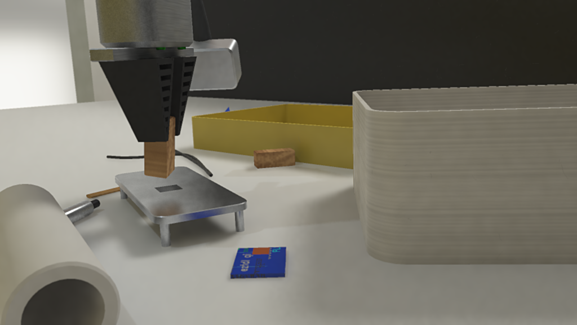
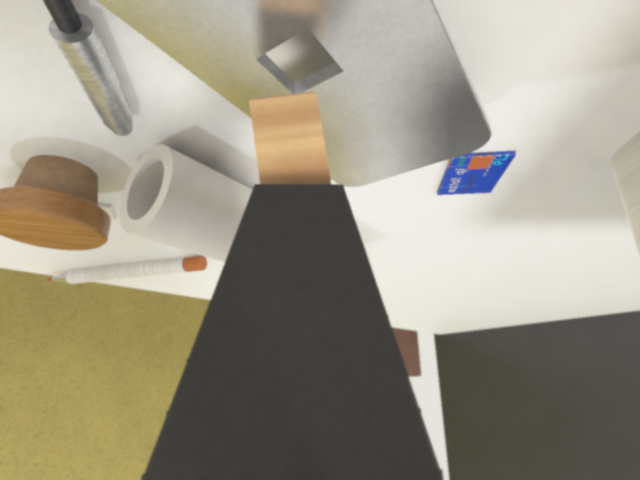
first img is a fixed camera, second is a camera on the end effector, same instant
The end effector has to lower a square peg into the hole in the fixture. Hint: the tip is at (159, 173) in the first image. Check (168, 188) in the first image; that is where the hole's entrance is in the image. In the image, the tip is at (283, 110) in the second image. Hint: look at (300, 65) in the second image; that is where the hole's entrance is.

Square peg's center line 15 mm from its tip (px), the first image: (159, 150)
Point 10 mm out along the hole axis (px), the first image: (167, 172)
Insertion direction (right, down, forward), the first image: [0.03, 0.98, 0.20]
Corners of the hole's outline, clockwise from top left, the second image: (255, 59), (308, 28), (344, 71), (294, 95)
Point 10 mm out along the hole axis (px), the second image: (300, 101)
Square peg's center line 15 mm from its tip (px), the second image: (293, 172)
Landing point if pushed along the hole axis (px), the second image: (284, 73)
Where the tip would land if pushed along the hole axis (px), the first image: (161, 189)
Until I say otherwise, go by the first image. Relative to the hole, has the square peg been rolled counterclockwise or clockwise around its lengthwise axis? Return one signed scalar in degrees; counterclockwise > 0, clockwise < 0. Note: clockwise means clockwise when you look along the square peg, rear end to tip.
-36
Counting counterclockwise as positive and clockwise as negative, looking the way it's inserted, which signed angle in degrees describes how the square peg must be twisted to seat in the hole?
36°
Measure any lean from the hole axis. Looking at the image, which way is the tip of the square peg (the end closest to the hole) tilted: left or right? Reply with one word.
left
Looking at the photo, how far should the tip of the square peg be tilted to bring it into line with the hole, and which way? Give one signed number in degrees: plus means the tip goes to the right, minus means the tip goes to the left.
4°
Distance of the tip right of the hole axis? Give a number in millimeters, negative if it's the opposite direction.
-4.5
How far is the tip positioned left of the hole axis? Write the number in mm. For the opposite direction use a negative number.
4.5
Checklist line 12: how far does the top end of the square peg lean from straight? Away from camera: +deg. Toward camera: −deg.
-13°
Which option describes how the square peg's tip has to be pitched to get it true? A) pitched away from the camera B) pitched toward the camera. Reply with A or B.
B
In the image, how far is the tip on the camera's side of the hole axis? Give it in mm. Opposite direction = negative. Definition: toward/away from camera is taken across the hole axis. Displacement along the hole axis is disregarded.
1.0
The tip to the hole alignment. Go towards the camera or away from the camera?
Away
